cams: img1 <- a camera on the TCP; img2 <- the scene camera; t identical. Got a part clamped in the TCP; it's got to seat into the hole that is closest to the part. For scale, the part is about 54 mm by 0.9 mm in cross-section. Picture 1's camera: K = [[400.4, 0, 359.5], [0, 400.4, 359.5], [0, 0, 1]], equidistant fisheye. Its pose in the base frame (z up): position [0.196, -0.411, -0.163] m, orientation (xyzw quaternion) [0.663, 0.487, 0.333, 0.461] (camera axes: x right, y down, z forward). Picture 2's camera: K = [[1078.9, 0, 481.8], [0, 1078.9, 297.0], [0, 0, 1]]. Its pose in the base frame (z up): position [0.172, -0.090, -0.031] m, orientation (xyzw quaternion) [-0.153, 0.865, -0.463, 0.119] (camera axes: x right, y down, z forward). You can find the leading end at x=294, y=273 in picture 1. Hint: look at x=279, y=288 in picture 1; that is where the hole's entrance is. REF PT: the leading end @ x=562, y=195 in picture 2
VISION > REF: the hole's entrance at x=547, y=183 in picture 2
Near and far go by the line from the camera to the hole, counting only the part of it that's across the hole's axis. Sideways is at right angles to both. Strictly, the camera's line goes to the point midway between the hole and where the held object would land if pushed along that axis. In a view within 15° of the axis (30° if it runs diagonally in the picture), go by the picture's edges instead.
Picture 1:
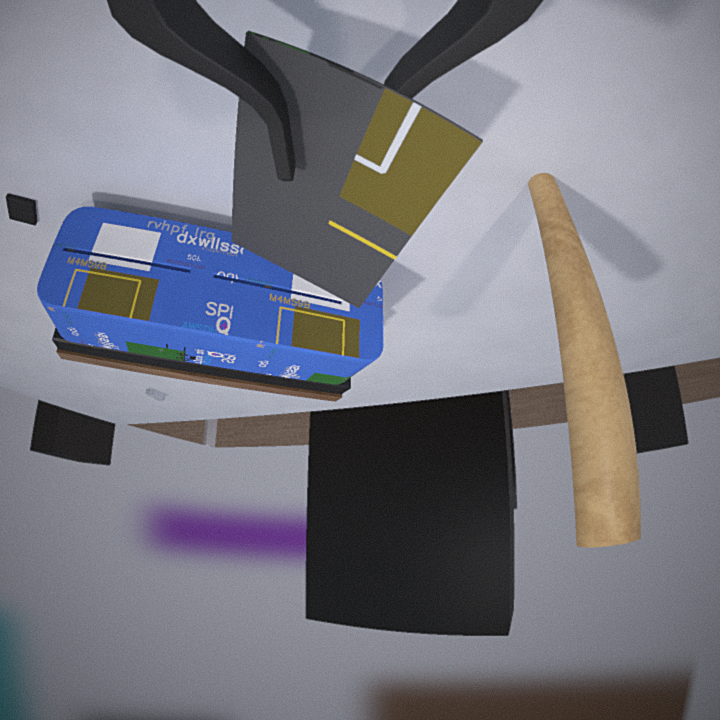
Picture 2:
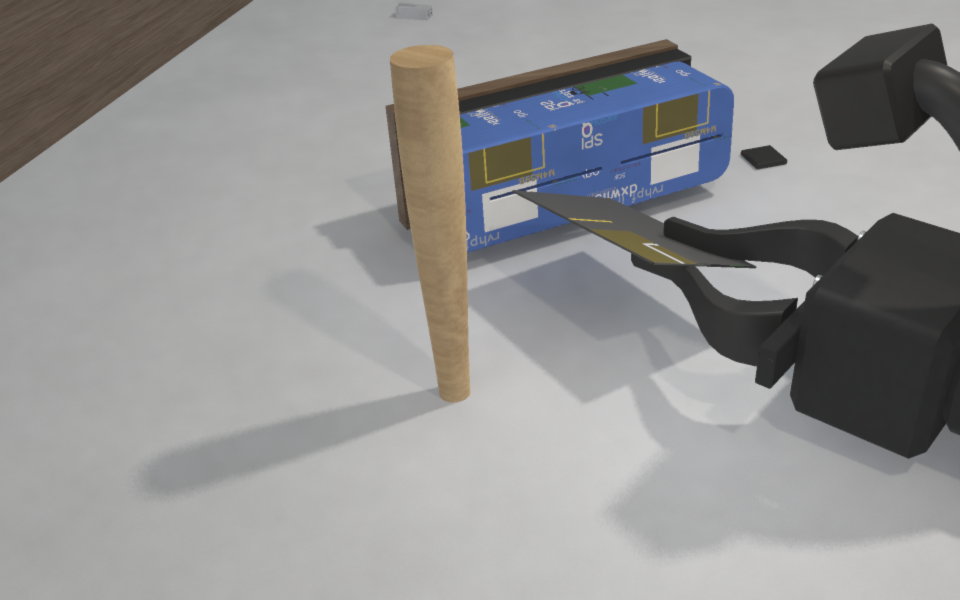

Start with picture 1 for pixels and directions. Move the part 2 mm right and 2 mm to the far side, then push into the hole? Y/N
No. That move goes the wrong way. Tilt the part's rear end 6.9 degrees right and 6.6 degrees to the far side, pivoting on its leading end. Twist it 22.1 degrees counterclockwise, as seen from its rear end. Move the part 2 mm left and 2 mm to the far side. Then slide it straight in.
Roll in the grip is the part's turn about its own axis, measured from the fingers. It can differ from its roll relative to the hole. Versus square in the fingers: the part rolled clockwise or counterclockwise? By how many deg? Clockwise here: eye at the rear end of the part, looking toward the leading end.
Clockwise, 24.0 degrees
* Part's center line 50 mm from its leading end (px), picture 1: x=322, y=185
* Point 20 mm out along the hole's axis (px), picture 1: x=294, y=263
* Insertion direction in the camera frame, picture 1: [-0.43, 0.32, 0.85]
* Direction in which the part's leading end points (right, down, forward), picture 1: [-0.28, 0.28, 0.92]
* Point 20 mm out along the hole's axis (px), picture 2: x=569, y=202
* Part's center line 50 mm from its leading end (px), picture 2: x=641, y=233
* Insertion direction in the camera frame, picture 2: [-0.42, -0.47, 0.78]
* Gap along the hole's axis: 17 mm
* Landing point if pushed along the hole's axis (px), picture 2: x=544, y=179
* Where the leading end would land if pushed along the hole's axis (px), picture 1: x=282, y=294
